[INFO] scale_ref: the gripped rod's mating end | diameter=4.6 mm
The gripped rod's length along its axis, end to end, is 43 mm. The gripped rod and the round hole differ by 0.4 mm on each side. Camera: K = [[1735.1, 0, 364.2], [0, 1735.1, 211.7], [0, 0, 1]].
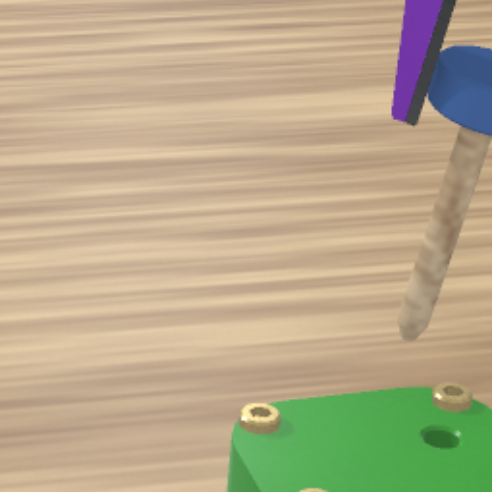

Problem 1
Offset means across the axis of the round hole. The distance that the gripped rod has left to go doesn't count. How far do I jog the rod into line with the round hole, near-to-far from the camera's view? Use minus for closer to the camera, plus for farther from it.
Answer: -2.9 mm

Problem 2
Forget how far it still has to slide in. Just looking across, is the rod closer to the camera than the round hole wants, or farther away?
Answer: farther away

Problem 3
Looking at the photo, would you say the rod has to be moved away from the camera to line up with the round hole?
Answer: No

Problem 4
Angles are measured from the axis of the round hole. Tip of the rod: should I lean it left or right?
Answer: Right.

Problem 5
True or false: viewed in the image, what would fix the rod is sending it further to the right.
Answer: True

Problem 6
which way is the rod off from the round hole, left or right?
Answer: left

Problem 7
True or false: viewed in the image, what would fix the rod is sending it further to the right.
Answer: True
